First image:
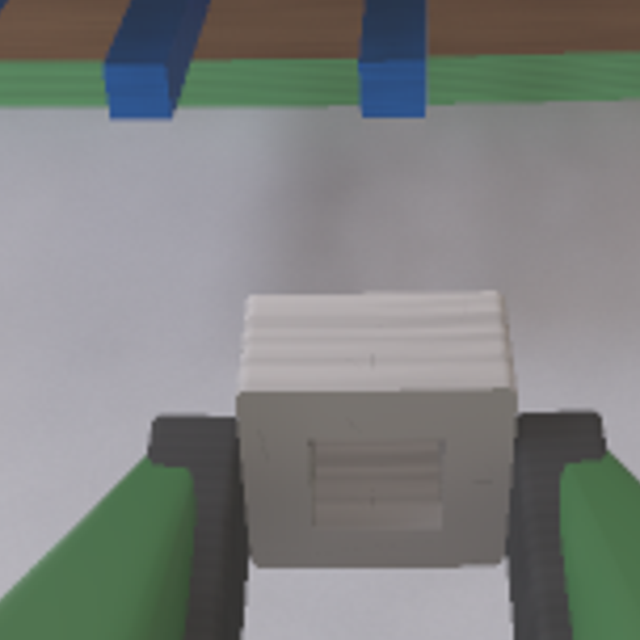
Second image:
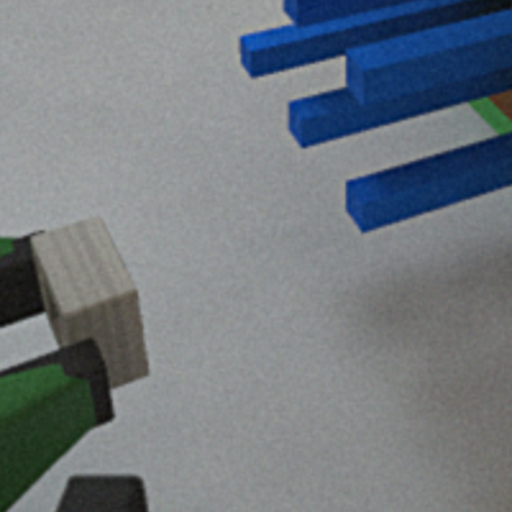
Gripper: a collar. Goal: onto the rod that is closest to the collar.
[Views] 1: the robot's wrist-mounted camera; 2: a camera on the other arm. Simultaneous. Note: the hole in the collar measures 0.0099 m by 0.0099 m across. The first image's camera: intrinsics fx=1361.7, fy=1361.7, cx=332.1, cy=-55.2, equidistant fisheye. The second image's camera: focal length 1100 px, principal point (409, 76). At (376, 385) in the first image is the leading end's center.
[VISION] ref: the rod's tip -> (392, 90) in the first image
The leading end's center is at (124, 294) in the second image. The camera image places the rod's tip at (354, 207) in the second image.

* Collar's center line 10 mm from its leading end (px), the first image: (377, 474)
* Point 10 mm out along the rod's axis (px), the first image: (389, 142)
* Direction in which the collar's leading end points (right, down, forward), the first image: [0.02, -0.41, 0.91]
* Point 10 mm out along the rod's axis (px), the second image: (301, 223)
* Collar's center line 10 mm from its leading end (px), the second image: (63, 316)
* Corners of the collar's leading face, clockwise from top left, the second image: (98, 212), (138, 290), (150, 377), (112, 297)
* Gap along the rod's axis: 41.2 mm
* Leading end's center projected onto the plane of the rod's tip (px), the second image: (353, 221)
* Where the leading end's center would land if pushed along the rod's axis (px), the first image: (392, 118)
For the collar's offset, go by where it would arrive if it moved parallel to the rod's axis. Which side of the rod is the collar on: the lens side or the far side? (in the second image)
the far side
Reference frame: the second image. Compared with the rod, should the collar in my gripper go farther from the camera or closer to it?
It should go closer to the camera.
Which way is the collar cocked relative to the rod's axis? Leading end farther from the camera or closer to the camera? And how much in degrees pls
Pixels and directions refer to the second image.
2 degrees farther
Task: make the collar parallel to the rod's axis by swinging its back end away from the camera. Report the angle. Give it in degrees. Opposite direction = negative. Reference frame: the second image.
2
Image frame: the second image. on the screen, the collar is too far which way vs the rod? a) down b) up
a
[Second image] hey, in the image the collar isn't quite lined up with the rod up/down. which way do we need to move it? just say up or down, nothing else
up
